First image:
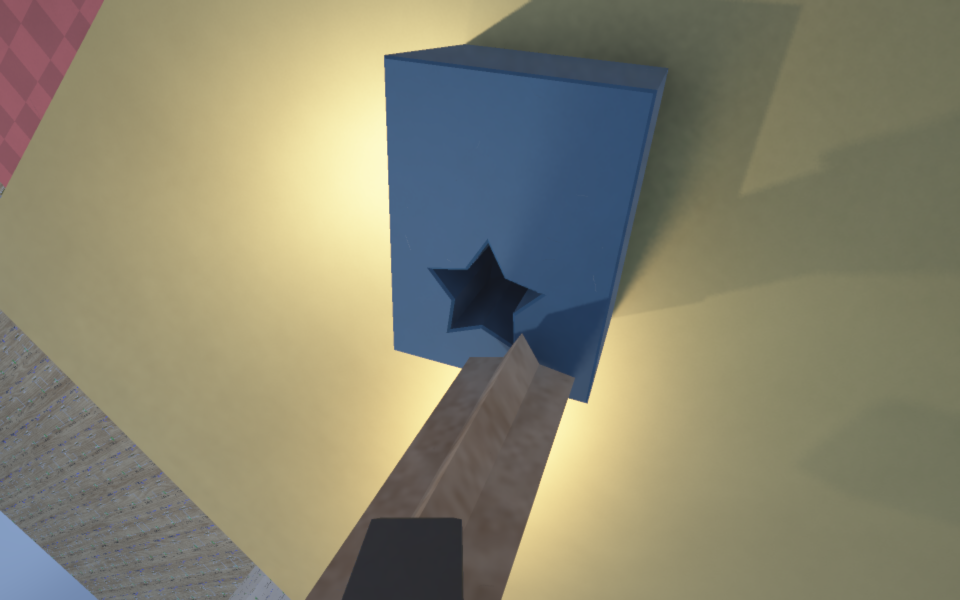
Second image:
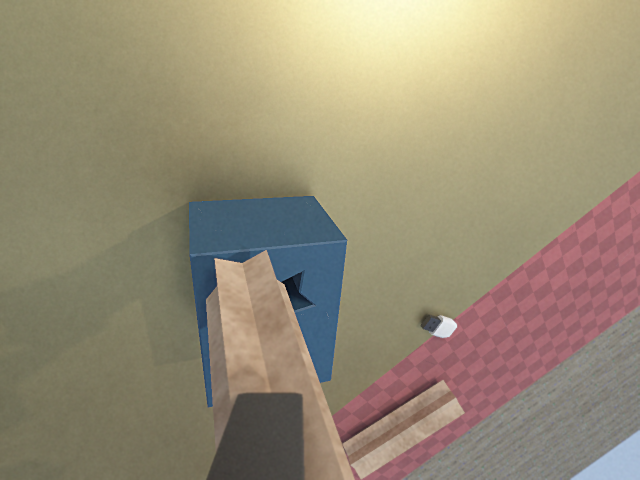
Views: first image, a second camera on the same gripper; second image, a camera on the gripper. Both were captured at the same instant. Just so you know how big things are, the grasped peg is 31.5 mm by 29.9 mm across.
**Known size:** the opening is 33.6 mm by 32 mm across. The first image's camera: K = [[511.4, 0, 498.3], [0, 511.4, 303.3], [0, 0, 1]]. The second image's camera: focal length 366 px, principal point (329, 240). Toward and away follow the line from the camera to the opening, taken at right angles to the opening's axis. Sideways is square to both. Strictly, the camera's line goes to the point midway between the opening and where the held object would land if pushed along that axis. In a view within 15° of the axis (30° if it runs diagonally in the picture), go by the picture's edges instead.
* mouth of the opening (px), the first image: (483, 298)
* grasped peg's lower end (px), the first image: (520, 381)
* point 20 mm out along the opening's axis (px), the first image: (457, 333)
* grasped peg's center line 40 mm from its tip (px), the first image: (471, 482)
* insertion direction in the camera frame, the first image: [0.32, -0.47, 0.82]
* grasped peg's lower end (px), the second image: (244, 281)
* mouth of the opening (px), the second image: (279, 301)
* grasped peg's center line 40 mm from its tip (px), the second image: (261, 357)
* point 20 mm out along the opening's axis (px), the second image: (289, 330)
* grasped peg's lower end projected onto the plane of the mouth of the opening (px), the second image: (242, 269)
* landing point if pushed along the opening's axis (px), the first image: (528, 364)
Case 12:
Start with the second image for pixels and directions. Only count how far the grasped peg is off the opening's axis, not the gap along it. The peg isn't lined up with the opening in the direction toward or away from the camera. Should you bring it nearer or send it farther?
Farther
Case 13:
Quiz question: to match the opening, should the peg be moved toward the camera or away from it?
Away from it
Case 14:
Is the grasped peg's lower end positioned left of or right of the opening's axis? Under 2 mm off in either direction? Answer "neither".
left
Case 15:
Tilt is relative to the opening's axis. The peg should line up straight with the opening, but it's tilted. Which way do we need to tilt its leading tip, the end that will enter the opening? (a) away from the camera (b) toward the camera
a
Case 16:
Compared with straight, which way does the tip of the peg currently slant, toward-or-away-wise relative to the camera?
Toward the camera
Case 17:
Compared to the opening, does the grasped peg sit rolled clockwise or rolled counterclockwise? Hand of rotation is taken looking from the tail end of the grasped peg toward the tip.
counterclockwise
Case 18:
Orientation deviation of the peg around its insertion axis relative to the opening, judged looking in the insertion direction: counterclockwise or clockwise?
counterclockwise
